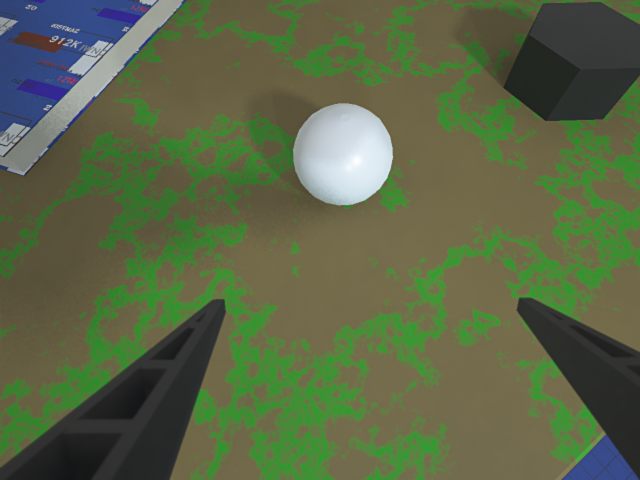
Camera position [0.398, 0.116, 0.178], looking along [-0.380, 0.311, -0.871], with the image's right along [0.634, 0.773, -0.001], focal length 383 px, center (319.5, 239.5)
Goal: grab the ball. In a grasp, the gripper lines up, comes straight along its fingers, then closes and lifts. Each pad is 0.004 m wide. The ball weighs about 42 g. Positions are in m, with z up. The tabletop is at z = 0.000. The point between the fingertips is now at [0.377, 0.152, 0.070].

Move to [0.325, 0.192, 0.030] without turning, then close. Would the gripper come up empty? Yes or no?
Yes
